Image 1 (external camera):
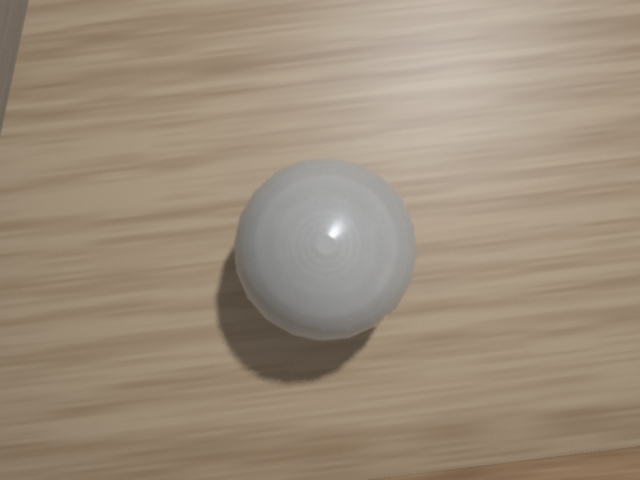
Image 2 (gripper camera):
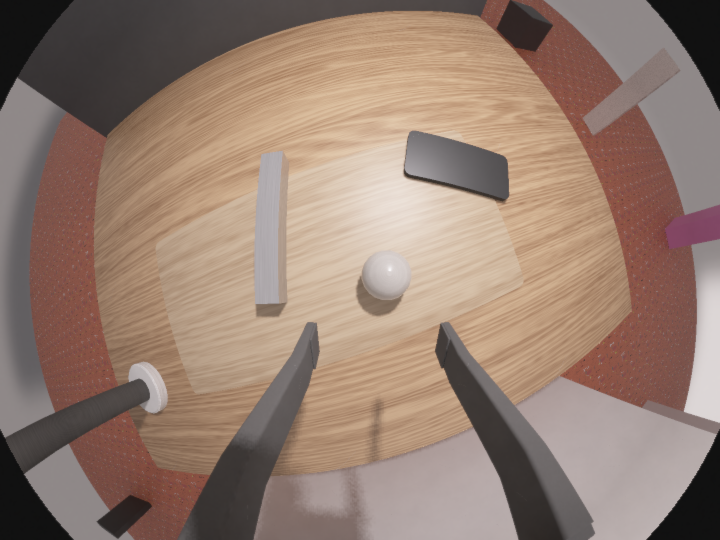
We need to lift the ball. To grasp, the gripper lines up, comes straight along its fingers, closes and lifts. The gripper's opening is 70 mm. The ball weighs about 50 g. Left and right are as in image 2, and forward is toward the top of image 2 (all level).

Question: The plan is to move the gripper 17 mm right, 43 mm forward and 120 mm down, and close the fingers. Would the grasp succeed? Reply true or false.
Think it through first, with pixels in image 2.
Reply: Open fingertips: (354, 276) and (418, 276)
Their height above the table: 31 mm
Way in: clear.
The fingers overlap it by 23 mm from their tips.
Width at the pads: 52 mm
Once gripped, the pads press on it about 10° from head-on.
Weight: about 50 g
Center of mass: (386, 275)
The pads can hold that.
Answer: true

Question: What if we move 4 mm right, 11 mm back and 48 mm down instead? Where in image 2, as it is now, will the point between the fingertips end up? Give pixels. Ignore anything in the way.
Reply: (379, 340)

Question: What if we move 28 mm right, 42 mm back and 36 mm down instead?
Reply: (411, 382)

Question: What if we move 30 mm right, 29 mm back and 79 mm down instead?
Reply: (405, 352)

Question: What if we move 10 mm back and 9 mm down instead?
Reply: (377, 351)
